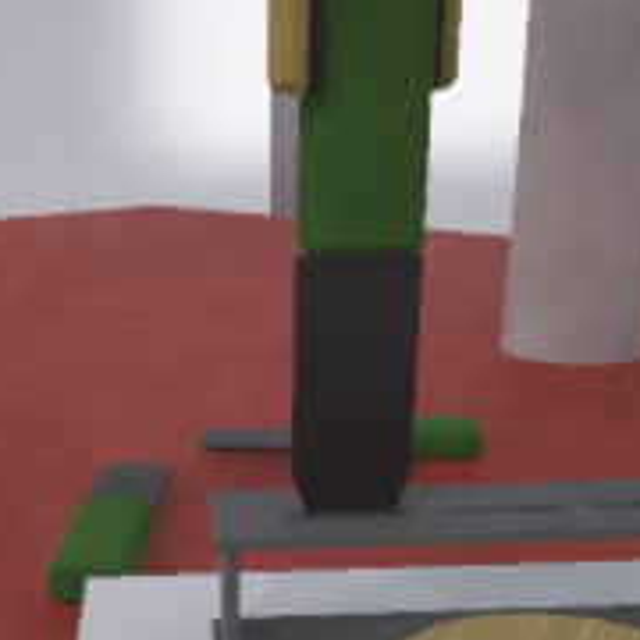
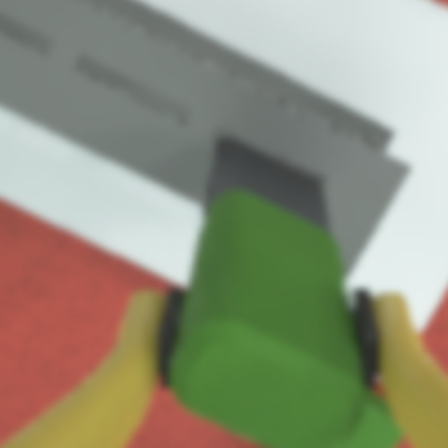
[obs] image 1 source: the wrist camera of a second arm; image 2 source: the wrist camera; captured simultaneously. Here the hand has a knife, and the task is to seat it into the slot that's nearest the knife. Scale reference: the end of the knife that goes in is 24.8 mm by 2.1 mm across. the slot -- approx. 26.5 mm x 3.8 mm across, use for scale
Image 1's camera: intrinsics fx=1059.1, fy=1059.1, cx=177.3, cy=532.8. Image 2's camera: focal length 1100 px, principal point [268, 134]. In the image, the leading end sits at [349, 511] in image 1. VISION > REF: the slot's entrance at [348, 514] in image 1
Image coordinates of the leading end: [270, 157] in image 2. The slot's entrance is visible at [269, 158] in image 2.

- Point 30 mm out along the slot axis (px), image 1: [353, 375]
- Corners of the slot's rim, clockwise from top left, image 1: [285, 512], [408, 509], [412, 515], [287, 519]
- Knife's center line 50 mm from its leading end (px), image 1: [358, 270]
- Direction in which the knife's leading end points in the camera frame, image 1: [0.03, 0.93, 0.36]
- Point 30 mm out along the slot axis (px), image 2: [269, 200]
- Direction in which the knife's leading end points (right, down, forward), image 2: [0.00, -0.25, 0.97]
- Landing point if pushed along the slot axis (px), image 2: [270, 156]
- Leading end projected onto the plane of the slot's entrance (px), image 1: [349, 514]
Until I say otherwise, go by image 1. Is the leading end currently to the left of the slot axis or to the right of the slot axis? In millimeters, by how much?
Right, 0.1 mm
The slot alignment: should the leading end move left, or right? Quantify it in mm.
Left, 0.1 mm
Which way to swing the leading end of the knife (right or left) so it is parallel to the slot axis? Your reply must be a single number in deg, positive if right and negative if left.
0
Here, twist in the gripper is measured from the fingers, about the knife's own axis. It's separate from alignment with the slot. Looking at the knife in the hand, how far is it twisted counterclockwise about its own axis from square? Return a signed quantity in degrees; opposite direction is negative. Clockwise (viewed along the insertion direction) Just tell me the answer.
-27
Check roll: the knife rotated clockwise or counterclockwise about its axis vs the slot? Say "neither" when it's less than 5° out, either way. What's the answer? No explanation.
neither
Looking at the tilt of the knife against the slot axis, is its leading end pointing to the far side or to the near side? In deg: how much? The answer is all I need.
0°
